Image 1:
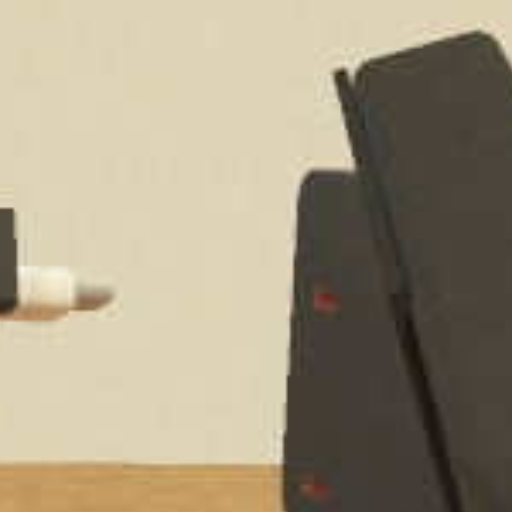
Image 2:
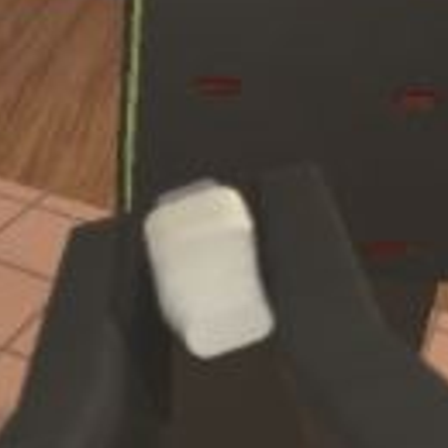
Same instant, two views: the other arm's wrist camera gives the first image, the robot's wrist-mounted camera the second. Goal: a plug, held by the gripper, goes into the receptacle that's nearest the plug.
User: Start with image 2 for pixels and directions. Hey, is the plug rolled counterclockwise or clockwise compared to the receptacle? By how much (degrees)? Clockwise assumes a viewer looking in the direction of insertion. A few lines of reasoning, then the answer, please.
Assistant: Across its tip, its midline runs from (157,204) to (216,183)
Matched to the receptacle, that would run from (155,194) to (217,194)
So it's rolled about 22° counterclockwise
Answer: counterclockwise, 22°
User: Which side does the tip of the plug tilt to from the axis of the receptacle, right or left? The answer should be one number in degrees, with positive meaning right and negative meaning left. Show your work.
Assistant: Tip at (186,194)
30 mm back along its center line: (226,321)
If it were straight, that would be at (204,337)
The difference has a component of 25.2 px right
At about 9.76 px/mm, that's 25.2 / 9.76 = 2.6 mm
Its rear end leans asin(2.6 / 30) = 5° that way, so its tip points left
Answer: -5
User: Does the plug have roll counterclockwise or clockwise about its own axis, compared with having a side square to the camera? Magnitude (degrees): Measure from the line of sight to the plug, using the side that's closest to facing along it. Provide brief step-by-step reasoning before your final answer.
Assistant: Across its tip, its midline runs from (157,204) to (216,183)
Square to the camera, that would run from (156,203) to (216,184)
So it's rolled about 2° counterclockwise
Answer: counterclockwise, 2°
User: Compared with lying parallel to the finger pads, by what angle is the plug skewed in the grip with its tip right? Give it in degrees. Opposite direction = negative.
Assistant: -9
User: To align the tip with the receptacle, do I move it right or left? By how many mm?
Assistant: right, 7.2 mm
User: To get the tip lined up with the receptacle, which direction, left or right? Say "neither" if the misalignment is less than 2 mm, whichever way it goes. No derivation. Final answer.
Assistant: right
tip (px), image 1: (103,299)
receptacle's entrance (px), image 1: (325,300)
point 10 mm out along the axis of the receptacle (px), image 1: (267,300)
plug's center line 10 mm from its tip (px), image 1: (44,295)
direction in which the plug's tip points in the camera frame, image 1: [0.90, 0.07, 0.43]
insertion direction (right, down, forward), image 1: [0.93, 0.01, 0.36]
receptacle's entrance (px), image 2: (218,87)
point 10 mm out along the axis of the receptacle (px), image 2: (224,112)
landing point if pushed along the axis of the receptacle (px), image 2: (174,90)
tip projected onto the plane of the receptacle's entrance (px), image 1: (305,299)
